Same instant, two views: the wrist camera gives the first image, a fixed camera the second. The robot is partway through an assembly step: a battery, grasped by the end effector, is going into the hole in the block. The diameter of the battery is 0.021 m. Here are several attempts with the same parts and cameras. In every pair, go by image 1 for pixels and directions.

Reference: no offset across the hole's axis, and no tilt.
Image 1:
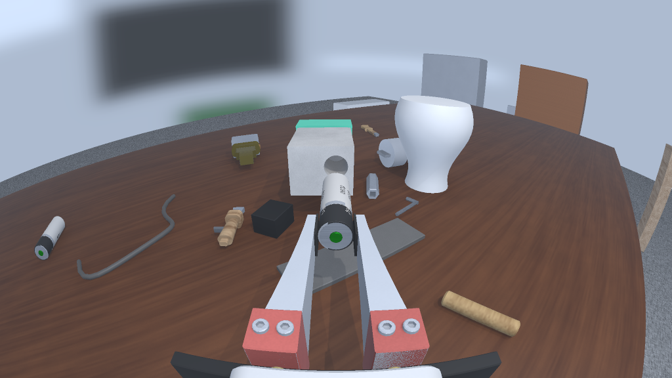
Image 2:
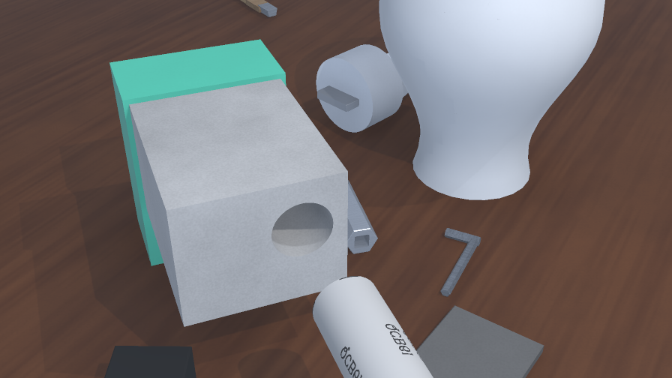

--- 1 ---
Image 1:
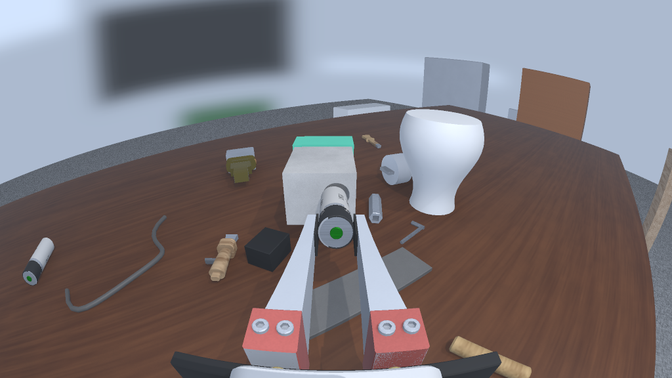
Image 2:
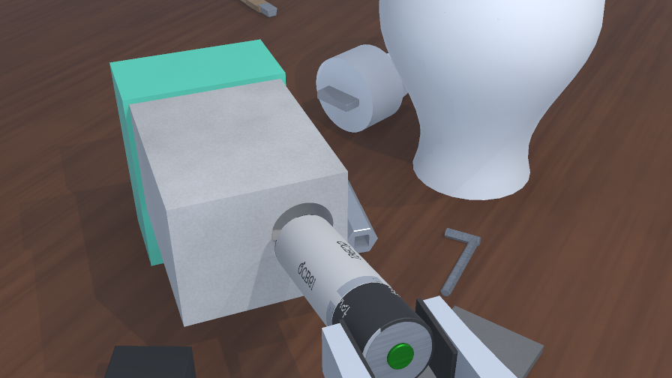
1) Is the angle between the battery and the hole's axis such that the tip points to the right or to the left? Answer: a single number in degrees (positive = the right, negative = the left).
-2
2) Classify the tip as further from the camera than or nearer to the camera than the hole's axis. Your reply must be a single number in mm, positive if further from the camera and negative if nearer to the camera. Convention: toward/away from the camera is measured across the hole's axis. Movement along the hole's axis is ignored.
-1
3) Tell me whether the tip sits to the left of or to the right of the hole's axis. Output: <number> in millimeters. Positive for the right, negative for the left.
-2
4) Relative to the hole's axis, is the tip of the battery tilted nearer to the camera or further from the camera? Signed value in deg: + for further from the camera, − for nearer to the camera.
+12
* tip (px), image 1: (333,198)
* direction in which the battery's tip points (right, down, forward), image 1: [-0.03, -0.24, 0.97]

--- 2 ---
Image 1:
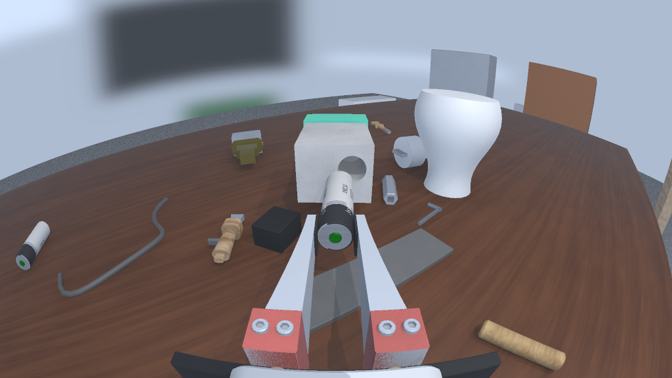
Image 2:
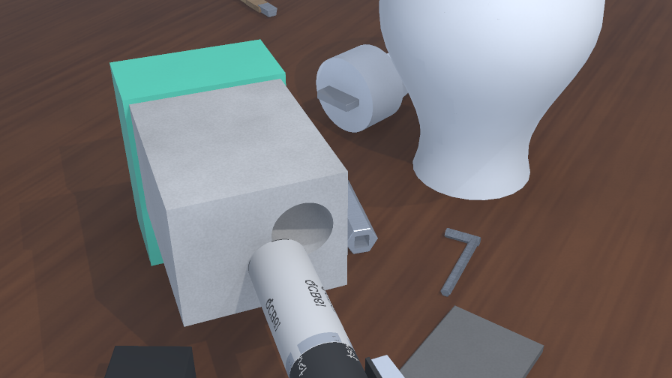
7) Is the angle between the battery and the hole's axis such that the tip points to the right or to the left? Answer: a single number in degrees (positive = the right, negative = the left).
+2
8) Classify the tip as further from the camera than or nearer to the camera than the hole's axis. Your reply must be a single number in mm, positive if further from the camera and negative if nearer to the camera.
+11
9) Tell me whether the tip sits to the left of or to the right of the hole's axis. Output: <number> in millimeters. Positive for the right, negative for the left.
-10
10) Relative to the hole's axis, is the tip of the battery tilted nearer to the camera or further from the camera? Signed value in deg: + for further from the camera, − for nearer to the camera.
-1
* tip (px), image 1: (339,182)
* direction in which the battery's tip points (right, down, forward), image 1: [0.05, -0.47, 0.88]

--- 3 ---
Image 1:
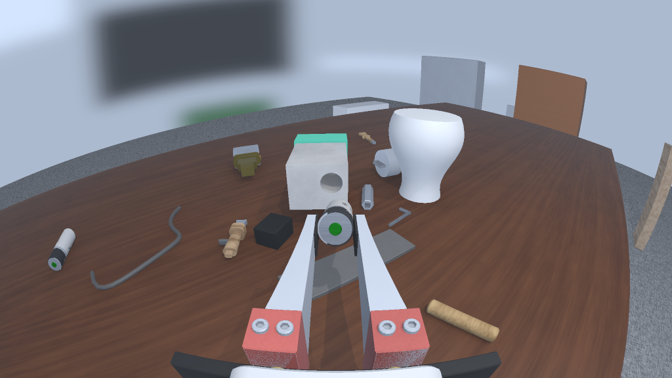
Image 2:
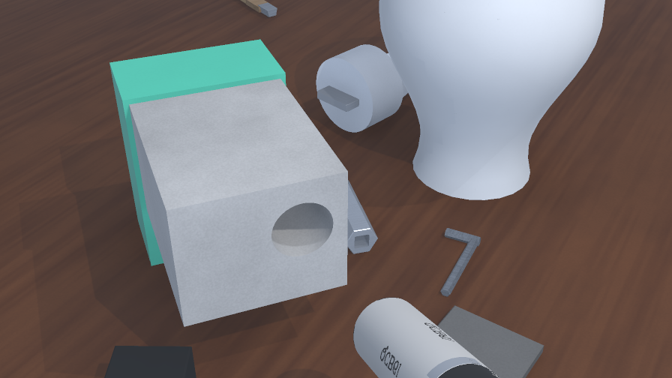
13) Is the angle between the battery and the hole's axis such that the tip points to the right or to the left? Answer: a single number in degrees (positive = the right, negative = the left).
+3
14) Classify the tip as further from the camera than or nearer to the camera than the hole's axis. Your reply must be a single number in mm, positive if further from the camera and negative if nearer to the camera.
0
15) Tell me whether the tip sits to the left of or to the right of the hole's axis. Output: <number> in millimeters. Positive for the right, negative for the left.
+7
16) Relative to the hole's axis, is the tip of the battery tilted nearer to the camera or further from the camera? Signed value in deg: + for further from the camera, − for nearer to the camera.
+23
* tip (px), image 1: (339,211)
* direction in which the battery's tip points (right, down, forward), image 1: [0.04, -0.06, 1.00]

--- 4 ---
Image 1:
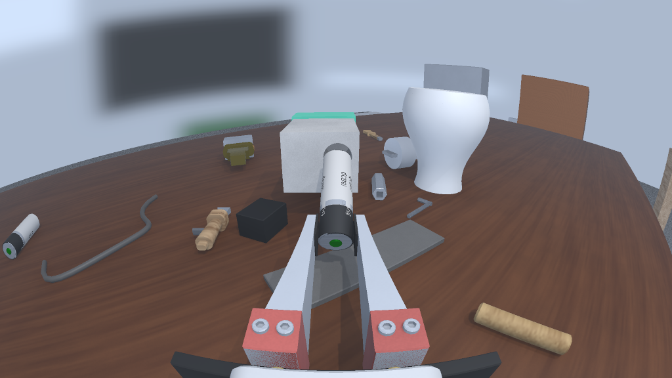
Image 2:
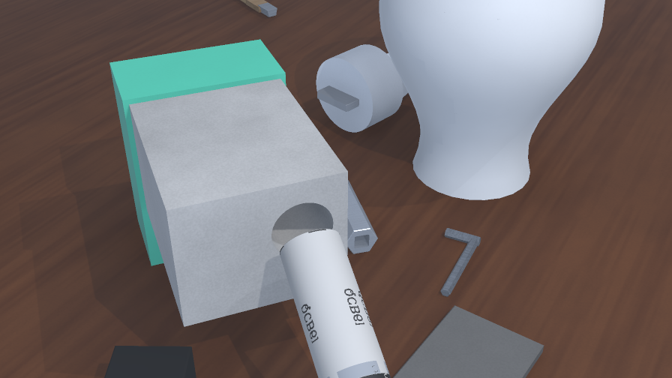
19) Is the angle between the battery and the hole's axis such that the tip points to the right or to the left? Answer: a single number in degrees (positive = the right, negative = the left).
+1
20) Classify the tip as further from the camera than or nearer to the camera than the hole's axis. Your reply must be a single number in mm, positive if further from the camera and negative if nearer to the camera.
0
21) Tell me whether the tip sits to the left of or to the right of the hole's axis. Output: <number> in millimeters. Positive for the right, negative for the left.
0
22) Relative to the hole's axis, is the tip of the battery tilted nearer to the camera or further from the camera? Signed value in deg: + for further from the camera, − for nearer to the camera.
-26
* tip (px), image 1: (337,160)
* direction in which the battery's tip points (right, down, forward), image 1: [0.02, -0.75, 0.66]

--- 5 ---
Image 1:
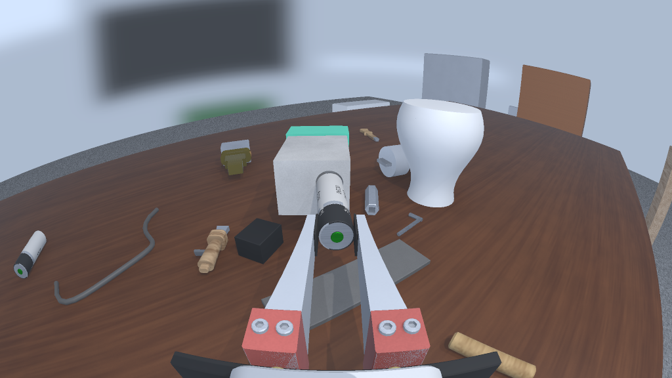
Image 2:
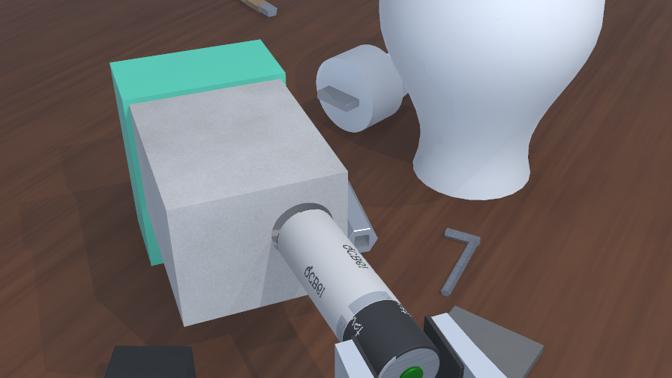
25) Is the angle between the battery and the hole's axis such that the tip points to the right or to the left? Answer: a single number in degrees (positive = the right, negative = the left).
-5
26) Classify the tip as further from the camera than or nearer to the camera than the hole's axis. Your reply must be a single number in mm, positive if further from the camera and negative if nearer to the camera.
0
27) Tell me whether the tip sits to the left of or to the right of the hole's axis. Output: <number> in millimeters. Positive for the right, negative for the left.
0
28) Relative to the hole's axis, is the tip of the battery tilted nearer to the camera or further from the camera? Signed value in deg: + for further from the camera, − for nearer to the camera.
+1
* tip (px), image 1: (329,185)
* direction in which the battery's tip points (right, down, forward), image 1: [-0.08, -0.43, 0.90]
